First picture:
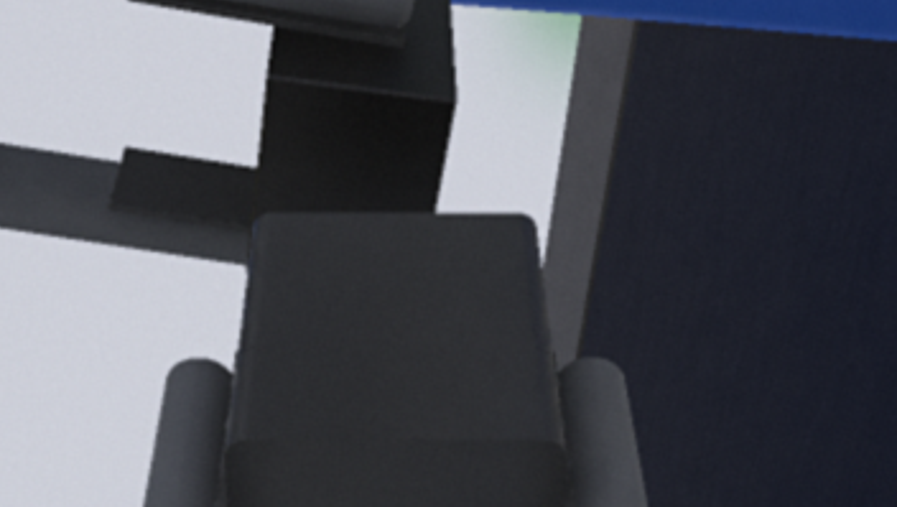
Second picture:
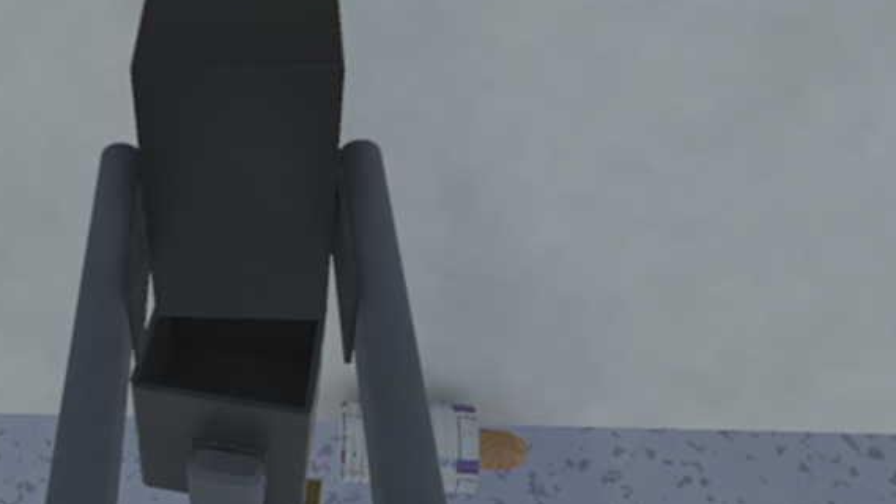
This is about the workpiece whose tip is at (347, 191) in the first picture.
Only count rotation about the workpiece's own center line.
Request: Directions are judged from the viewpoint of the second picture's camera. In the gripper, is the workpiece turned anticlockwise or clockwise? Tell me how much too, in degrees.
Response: 2 deg clockwise
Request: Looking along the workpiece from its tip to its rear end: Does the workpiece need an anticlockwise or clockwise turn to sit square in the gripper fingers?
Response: Clockwise
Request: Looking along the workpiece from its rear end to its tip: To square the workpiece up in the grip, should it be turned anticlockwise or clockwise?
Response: Anticlockwise
